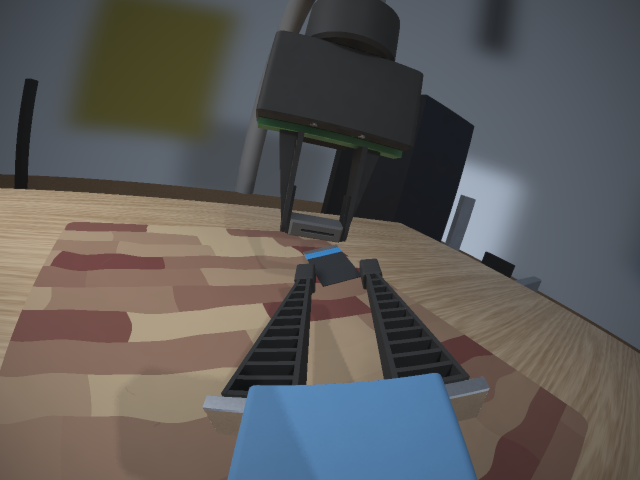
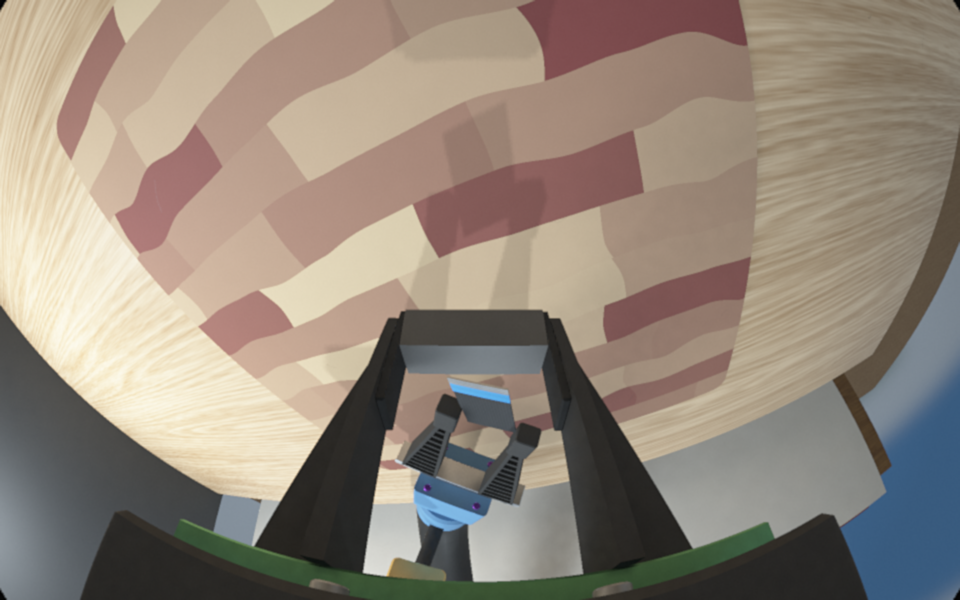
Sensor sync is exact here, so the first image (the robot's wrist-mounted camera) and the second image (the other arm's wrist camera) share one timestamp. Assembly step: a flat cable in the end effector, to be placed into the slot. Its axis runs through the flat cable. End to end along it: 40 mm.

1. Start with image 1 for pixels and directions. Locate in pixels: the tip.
(320, 248)

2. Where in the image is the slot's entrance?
(317, 232)

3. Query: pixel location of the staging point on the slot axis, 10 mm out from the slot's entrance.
(319, 238)

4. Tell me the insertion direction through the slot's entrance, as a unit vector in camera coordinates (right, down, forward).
[-0.14, -0.43, 0.89]

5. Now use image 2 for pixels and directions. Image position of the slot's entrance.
(478, 358)

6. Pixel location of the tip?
(476, 383)

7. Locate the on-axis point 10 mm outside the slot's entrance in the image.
(478, 374)

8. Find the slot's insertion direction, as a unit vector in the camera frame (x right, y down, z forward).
[0.01, -0.67, -0.74]

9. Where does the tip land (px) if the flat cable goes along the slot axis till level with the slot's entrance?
(476, 351)

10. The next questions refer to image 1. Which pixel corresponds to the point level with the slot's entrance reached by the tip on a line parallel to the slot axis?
(316, 235)

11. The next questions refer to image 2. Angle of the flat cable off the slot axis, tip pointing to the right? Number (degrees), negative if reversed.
-9.7

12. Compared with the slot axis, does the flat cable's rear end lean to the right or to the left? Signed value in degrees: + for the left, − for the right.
-9.7

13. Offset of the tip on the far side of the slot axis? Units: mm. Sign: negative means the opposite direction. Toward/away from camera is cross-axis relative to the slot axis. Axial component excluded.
2.4

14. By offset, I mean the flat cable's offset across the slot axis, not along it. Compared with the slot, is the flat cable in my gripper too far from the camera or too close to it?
It's too far from the camera.

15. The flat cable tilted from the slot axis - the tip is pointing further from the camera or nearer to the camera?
further

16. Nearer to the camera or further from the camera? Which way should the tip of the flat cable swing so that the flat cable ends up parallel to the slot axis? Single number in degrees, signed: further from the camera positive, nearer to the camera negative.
-2.2

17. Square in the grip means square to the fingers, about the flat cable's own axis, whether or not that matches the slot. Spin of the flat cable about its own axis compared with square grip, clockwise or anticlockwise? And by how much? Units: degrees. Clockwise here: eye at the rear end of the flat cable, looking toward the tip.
0.8° clockwise

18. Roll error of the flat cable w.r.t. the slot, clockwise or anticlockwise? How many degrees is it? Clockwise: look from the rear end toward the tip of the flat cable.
18.5° anticlockwise

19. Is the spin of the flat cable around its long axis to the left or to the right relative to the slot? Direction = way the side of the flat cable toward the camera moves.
left

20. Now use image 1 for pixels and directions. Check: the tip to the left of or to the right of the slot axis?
left

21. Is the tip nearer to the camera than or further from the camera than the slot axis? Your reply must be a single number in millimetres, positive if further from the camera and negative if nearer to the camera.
1.9
